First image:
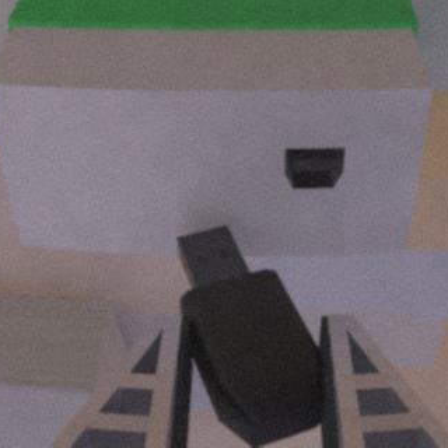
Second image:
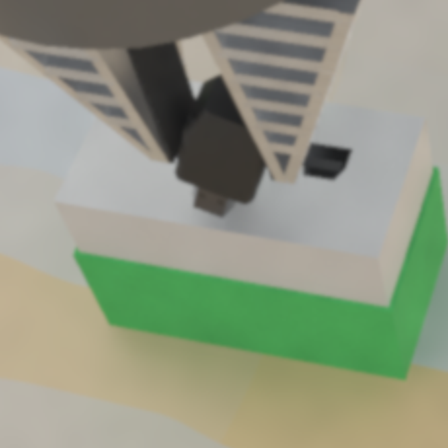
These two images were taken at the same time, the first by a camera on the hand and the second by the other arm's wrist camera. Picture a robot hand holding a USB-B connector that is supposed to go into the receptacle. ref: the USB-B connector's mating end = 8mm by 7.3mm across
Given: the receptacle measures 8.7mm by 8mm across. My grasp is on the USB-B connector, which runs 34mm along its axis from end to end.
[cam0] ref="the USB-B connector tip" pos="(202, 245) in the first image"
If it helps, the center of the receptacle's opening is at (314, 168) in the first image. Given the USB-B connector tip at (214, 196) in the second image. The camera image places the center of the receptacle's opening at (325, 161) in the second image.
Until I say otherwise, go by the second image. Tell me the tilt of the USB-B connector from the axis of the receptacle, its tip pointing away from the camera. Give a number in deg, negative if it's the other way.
14
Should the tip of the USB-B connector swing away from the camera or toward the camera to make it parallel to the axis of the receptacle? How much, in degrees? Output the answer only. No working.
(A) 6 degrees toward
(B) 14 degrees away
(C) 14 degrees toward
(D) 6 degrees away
C
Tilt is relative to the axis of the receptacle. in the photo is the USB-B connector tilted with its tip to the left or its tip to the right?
left
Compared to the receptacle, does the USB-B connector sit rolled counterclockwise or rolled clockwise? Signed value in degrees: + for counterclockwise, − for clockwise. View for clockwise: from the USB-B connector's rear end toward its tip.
0
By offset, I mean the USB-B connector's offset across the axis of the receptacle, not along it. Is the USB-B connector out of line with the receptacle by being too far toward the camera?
Yes
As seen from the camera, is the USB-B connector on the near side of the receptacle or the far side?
near
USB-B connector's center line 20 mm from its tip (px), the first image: (248, 344)
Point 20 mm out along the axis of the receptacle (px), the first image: (324, 269)
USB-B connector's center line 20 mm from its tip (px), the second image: (228, 143)
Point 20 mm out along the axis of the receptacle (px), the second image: (308, 92)
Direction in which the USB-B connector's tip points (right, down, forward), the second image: [-0.30, 0.40, 0.86]
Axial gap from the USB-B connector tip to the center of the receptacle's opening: 2.6 mm
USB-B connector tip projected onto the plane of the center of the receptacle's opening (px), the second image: (217, 205)
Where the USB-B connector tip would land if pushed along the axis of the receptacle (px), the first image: (203, 233)
